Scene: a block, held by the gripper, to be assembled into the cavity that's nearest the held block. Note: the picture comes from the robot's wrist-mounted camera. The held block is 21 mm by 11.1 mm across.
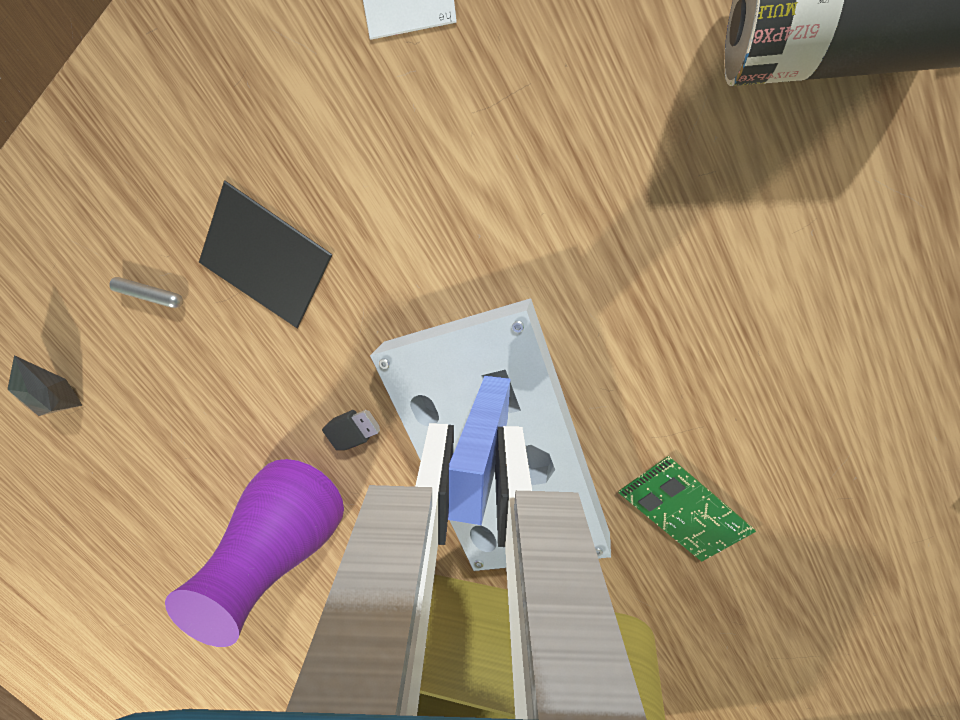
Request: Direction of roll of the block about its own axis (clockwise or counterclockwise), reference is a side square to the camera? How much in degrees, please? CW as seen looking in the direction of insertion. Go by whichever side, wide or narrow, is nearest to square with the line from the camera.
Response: counterclockwise, 13°
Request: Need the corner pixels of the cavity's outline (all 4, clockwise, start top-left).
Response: (481, 375), (505, 369), (521, 410), (497, 415)
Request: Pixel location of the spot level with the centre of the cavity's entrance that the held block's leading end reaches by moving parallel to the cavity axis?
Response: (499, 389)
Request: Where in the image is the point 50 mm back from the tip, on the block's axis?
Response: (473, 469)
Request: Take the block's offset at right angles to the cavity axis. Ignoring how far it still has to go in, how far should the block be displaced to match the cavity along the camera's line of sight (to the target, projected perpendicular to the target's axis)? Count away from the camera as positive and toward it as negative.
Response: +1 mm
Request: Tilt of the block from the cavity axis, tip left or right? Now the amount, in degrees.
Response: left, 1°
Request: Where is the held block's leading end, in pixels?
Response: (496, 398)
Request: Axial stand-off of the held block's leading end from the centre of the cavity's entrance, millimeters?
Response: 8 mm
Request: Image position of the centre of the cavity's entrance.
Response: (501, 393)
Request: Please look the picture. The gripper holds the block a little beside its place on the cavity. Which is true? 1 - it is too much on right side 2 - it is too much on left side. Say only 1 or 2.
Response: 2
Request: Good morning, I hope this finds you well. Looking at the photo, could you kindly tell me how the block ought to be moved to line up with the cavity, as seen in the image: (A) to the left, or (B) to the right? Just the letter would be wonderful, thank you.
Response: B
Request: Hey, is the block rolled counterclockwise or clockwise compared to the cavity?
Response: clockwise
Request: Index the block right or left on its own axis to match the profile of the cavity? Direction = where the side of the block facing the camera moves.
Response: left
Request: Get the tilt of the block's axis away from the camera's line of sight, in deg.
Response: 30°
